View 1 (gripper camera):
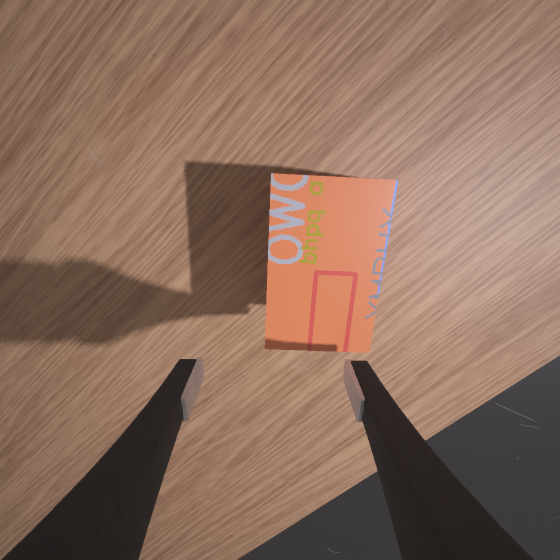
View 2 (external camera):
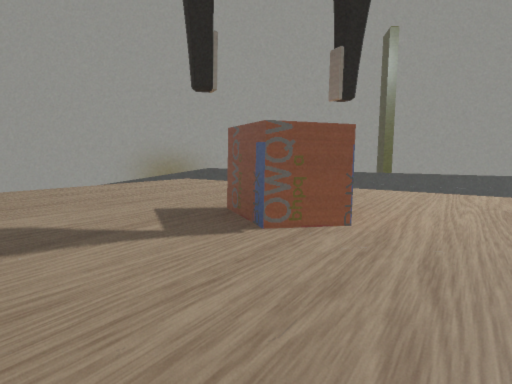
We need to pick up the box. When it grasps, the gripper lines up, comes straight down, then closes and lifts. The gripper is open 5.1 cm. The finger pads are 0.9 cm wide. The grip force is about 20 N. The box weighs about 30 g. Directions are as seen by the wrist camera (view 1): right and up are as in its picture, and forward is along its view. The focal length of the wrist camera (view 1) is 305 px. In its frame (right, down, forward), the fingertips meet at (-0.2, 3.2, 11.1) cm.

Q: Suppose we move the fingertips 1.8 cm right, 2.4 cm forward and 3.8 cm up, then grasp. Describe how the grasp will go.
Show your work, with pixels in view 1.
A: Open fingertips: (257, 266) and (372, 268)
Their height above the table: 1.9 cm
Way in: clear.
The fingers overlap it by 2.6 cm from their tips.
Width at the pads: 4.0 cm
Once gripped, the pads press on it head-on.
Weight: about 30 g
Center of mass: (317, 256), 0.6 cm horizontally from the middle of where it's gripped
The pads can hold that.
Answer: It's held firmly, and lifts cleanly.

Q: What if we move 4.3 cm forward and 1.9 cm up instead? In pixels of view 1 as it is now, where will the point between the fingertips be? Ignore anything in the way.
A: (275, 306)

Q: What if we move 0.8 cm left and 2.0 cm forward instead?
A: (255, 354)

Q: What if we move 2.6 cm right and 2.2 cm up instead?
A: (345, 308)

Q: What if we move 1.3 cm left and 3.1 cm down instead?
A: (238, 452)

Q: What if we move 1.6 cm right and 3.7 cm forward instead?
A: (309, 345)

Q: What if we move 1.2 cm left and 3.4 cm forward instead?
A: (250, 347)

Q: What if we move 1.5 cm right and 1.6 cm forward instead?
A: (311, 357)
